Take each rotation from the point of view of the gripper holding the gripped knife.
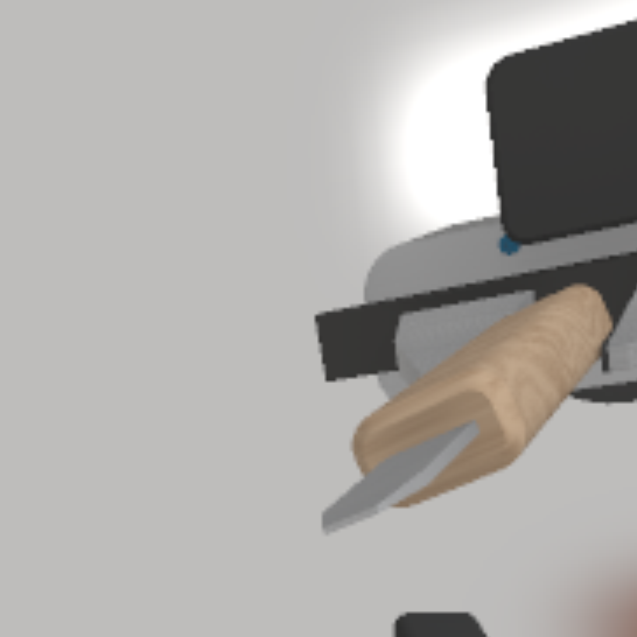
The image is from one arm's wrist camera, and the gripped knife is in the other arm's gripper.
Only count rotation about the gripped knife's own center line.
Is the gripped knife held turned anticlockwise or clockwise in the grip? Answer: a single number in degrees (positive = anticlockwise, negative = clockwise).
-16
